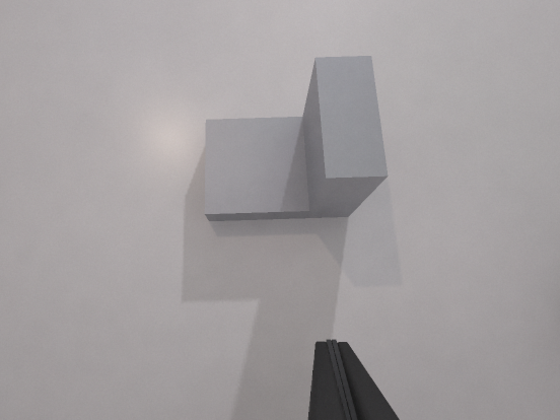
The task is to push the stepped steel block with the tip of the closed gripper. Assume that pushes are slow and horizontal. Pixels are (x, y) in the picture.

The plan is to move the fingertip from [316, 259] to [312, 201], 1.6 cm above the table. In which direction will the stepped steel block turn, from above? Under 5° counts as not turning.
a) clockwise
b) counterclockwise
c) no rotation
c
